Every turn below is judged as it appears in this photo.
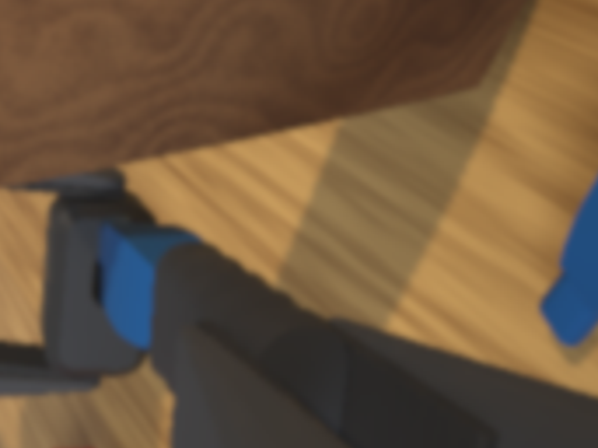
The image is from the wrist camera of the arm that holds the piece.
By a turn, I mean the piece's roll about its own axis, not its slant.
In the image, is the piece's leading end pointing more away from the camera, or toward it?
Away
